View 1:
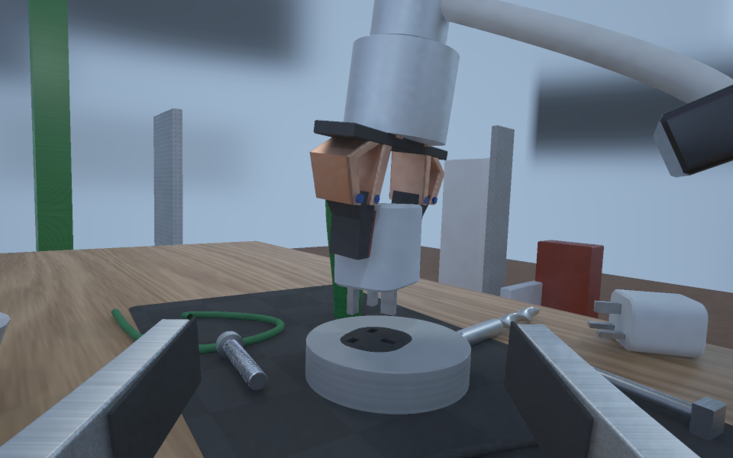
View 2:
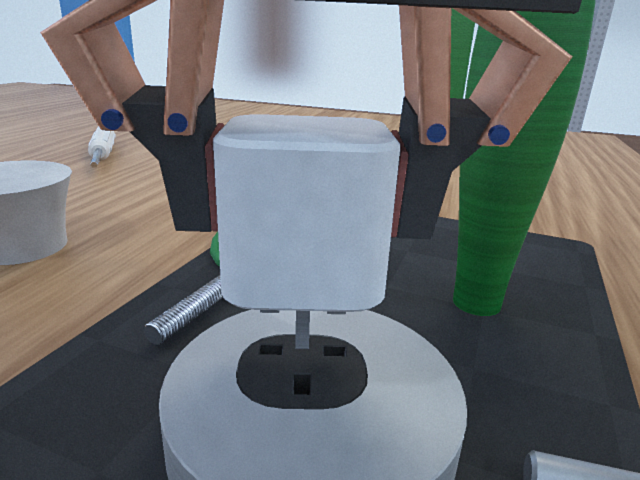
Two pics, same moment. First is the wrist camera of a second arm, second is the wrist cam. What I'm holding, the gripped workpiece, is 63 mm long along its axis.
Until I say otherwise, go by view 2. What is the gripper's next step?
It's lined up and straight, so push it straight in.

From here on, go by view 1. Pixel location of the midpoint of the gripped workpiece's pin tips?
[376, 312]

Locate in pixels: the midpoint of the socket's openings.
[376, 338]

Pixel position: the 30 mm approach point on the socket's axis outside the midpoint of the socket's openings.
[378, 287]

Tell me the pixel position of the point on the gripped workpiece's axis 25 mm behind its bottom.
[378, 269]

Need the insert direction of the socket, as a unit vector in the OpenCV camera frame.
[-0.03, 1.00, 0.09]

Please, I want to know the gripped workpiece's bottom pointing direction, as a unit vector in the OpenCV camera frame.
[-0.03, 1.00, 0.09]

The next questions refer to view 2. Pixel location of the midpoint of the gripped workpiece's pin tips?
[302, 327]

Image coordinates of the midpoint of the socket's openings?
[302, 367]

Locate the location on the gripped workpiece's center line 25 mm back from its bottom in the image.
[304, 256]

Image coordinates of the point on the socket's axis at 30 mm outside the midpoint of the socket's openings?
[305, 288]

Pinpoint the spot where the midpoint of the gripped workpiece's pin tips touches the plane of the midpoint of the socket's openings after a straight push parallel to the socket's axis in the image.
[301, 367]

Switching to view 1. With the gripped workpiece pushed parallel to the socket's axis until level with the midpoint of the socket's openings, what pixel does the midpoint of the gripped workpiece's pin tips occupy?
[375, 338]
